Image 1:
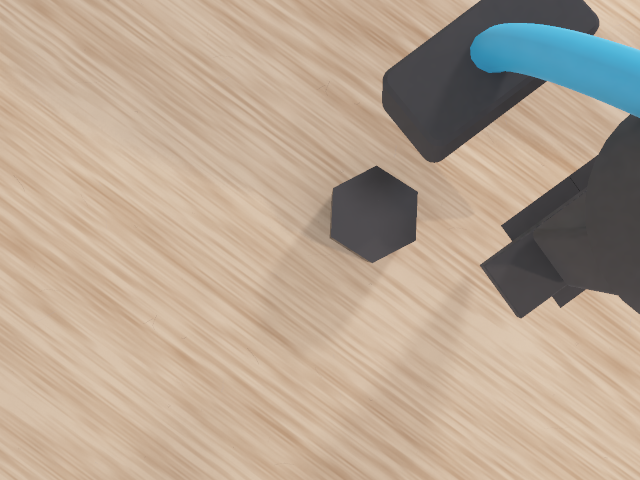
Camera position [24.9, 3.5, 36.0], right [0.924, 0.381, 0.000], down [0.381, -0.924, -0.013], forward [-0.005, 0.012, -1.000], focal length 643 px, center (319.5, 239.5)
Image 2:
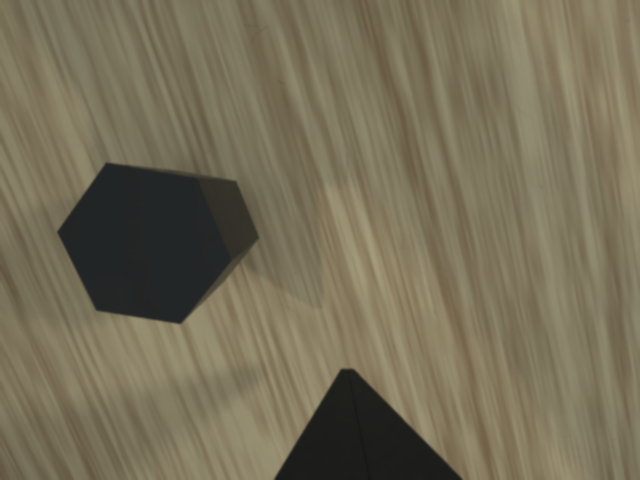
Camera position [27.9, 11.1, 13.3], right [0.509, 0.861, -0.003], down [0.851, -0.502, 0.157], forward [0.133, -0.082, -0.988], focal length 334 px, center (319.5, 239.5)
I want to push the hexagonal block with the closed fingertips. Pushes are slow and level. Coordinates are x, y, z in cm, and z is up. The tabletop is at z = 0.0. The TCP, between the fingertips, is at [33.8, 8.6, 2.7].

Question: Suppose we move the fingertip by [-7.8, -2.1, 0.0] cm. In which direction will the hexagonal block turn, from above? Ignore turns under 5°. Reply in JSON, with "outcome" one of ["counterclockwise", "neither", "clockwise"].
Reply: {"outcome": "counterclockwise"}

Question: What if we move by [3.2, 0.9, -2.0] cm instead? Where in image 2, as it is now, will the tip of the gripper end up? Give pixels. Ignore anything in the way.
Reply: [400, 398]

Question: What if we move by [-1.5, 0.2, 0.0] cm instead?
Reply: [330, 336]

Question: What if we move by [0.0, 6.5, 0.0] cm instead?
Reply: [519, 282]
